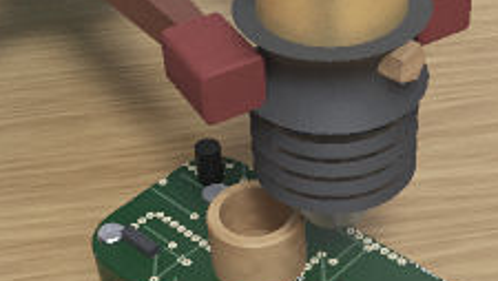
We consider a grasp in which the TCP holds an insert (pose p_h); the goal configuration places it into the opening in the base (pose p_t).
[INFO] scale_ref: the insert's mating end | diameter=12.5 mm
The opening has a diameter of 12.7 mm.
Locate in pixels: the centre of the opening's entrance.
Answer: [255, 211]
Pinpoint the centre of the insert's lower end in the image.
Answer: [335, 206]
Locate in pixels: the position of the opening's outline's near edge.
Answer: [255, 236]
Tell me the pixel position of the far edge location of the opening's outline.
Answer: [254, 187]
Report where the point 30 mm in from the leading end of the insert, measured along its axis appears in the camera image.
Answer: [332, 62]
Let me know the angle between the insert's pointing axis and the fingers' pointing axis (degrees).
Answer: 90°
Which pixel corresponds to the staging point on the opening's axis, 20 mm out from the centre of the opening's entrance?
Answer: [247, 120]
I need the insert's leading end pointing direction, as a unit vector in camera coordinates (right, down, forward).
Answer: [0.04, 0.78, 0.62]
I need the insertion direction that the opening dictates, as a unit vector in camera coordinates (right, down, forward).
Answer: [0.04, 0.78, 0.63]
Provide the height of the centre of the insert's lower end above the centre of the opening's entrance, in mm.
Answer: 2 mm
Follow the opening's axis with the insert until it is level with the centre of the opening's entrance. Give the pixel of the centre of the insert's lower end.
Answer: [335, 216]
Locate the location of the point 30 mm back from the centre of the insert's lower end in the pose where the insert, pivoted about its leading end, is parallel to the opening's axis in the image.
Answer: [331, 62]
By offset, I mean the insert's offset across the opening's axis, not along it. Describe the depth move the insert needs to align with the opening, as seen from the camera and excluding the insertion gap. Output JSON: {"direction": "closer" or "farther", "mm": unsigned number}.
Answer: {"direction": "farther", "mm": 3}
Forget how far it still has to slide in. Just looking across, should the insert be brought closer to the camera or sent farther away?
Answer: farther away
